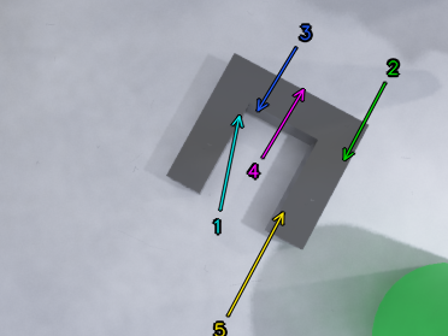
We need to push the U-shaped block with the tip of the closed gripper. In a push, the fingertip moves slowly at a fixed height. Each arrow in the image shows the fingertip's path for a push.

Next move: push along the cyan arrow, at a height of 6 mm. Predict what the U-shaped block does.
It slides, and turns clockwise by about 20° (seen from above).
